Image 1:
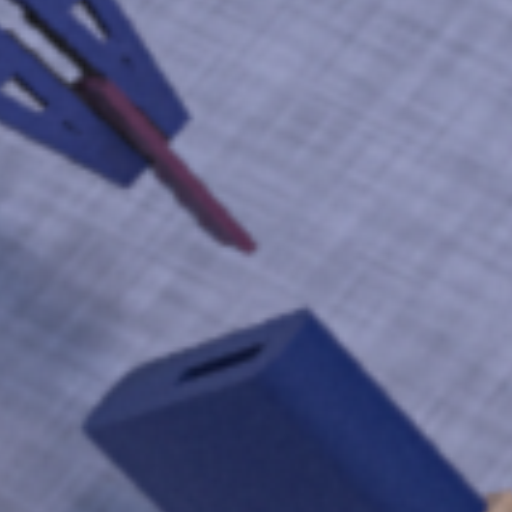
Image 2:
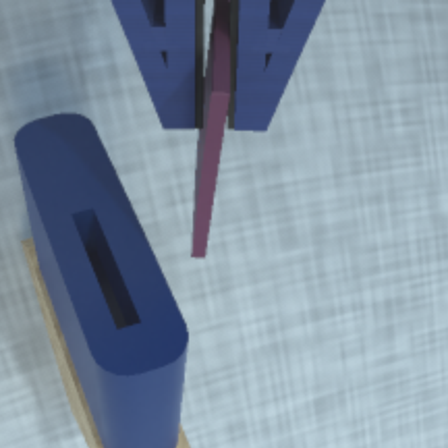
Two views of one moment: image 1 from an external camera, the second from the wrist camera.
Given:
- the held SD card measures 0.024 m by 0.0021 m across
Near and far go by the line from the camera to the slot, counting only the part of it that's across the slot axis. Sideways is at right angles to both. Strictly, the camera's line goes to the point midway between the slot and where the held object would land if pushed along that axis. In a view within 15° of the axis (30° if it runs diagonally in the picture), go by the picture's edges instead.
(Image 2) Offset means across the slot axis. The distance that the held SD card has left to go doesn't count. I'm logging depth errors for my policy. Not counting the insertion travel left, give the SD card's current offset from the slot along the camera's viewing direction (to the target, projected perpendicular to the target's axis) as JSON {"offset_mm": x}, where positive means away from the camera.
{"offset_mm": 5.9}
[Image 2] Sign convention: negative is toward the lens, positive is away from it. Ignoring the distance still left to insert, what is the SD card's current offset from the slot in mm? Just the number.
5.9
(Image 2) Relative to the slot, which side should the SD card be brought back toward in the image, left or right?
Left
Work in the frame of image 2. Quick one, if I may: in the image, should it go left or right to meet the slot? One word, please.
left
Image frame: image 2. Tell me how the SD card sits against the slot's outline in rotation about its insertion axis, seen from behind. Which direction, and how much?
Clockwise, 23 degrees
